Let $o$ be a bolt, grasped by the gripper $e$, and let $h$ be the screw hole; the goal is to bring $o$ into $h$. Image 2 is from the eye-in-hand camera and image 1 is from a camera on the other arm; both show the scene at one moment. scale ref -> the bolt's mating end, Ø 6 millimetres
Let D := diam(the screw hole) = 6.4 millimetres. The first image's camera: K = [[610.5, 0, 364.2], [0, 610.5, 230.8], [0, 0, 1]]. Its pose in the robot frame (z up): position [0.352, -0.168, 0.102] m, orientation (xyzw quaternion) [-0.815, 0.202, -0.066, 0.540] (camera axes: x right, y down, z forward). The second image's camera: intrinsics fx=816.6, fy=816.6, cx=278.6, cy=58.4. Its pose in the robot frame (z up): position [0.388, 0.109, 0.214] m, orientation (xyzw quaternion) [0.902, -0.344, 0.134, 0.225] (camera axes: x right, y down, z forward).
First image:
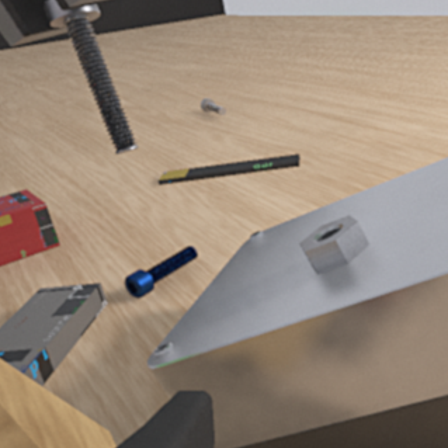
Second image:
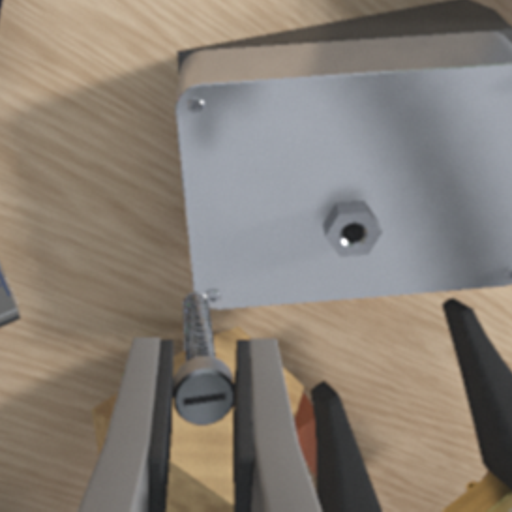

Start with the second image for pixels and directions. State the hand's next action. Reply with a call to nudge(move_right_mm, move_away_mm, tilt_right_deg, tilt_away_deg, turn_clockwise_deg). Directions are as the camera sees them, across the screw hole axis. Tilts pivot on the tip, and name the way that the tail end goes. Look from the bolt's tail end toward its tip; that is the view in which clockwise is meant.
nudge(40.8, 10.6, -6, 10, 0)
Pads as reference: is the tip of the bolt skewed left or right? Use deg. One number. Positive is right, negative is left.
-4.0
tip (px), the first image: (127, 151)
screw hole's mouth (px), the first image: (327, 232)
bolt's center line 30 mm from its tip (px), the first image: (80, 30)
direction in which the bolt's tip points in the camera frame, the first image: [0.31, 0.94, 0.17]
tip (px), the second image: (195, 303)
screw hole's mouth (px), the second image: (353, 234)
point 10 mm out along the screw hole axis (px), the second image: (359, 256)
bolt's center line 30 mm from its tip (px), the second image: (202, 376)
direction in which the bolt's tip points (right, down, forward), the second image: [-0.14, -0.17, 0.97]
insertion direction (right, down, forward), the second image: [-0.06, -0.36, 0.93]
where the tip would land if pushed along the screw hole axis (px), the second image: (199, 219)
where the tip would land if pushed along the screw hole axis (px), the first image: (201, 269)
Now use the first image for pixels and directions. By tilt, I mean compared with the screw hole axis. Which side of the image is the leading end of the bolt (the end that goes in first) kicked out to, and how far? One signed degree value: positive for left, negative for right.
10.0°
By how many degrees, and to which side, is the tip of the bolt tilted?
10.0° to the left
